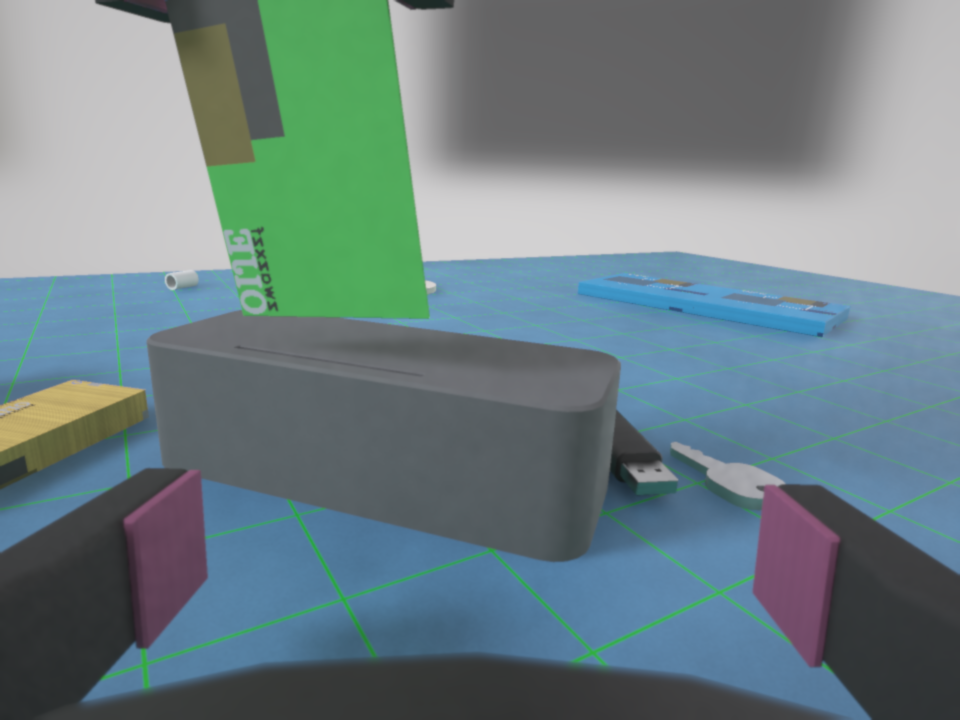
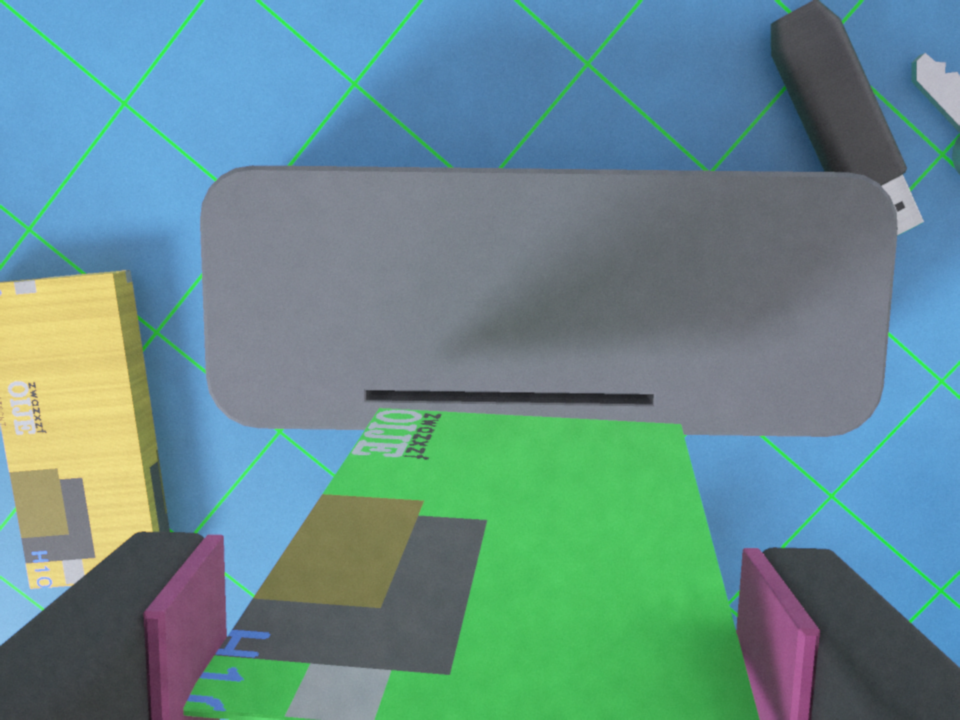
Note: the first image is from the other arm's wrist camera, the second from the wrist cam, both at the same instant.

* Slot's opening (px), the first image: (325, 359)
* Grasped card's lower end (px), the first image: (331, 317)
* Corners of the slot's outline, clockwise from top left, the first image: (235, 347), (241, 345), (423, 373), (419, 376)
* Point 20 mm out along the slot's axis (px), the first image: (322, 282)
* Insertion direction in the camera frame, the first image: [-0.04, 0.96, 0.29]
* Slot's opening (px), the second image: (509, 397)
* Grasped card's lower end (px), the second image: (527, 417)
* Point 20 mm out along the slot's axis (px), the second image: (512, 422)
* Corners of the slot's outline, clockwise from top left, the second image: (367, 390), (652, 394), (652, 404), (367, 400)
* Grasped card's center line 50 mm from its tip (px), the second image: (501, 550)
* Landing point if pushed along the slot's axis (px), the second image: (525, 403)
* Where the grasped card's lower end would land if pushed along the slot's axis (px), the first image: (332, 362)
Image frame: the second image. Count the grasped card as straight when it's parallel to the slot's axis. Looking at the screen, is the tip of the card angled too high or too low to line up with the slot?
Too high
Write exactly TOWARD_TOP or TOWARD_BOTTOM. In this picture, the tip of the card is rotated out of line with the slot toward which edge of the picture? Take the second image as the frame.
TOWARD_TOP
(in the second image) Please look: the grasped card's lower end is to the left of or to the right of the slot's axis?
Right
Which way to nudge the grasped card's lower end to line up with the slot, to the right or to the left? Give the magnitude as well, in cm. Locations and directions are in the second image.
Left, 0.30 cm
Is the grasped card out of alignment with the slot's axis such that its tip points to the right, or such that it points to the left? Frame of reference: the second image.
Right
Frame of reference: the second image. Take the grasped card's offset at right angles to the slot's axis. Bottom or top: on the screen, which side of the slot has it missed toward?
bottom
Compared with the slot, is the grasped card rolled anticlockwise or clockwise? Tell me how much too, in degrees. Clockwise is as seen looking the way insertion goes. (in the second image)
Clockwise, 1°
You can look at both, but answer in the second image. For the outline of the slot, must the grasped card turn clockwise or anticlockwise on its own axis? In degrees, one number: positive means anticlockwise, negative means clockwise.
1
